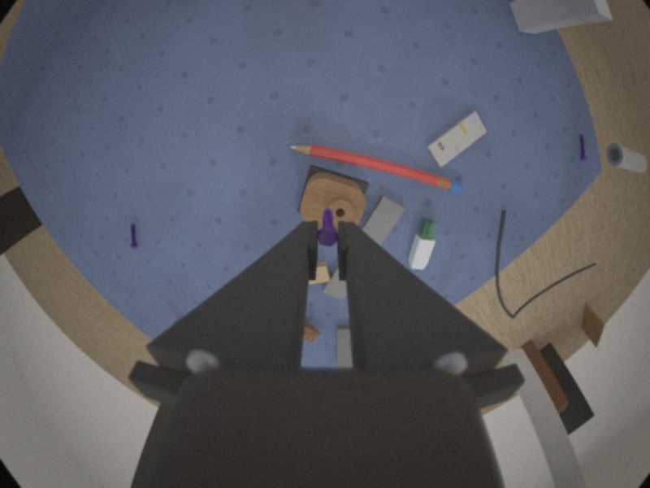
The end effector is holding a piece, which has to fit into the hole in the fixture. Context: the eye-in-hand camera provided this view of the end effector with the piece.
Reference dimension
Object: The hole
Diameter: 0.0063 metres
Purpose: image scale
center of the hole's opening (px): [340, 212]
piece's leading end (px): [327, 212]
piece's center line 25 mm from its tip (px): [327, 234]
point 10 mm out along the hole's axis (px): [341, 218]
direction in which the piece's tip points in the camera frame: [-0.01, -0.47, 0.88]
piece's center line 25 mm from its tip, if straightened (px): [327, 234]
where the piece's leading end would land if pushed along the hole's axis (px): [328, 193]
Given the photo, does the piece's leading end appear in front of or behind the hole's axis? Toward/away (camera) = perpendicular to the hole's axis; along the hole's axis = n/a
in front
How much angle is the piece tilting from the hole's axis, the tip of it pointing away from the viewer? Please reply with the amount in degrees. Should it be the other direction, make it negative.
0
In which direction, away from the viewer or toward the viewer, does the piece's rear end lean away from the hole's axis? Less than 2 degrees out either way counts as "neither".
neither
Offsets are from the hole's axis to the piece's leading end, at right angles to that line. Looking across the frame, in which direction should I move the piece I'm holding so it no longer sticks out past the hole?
To the right.
